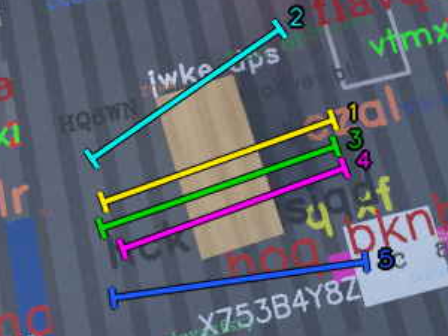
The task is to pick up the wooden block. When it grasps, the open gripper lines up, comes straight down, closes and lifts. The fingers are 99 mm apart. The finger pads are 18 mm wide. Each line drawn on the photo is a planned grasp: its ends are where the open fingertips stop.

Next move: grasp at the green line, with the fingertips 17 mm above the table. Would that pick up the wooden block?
Yes.
